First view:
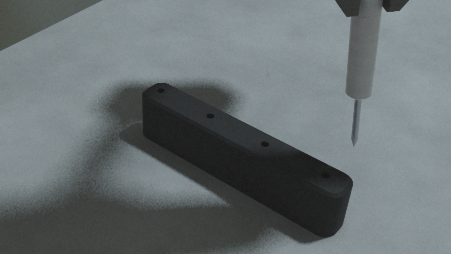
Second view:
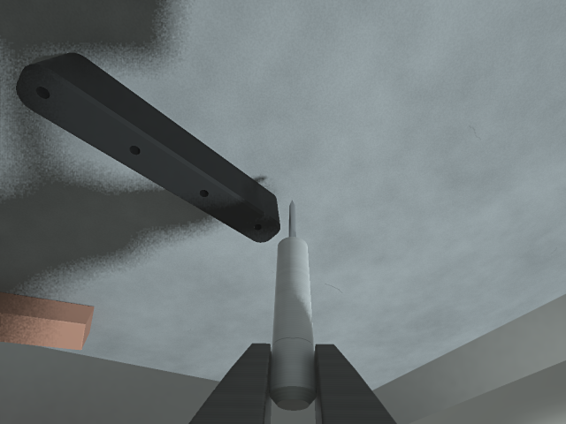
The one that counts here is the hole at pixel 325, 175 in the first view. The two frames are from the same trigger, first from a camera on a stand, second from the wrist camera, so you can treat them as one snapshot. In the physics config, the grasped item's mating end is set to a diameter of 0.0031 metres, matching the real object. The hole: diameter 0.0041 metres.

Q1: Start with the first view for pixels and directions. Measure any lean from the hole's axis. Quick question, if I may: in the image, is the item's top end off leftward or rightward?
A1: It is off 6° leftward.
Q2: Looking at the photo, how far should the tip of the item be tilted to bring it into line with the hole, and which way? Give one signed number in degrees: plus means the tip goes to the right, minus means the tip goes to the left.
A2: -6°
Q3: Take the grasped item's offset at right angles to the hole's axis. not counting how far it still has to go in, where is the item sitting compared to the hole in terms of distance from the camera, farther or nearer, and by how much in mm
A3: farther, 22.8 mm
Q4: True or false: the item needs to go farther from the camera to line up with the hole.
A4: False
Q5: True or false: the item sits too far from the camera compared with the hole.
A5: True
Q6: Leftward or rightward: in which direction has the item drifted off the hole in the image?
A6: Rightward
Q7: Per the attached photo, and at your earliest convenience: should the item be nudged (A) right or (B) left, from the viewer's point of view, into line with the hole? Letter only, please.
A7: B
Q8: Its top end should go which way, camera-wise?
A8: Away from the camera.
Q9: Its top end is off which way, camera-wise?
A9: Toward the camera.
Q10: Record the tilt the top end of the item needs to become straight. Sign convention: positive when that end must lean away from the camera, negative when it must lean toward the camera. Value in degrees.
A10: 3°
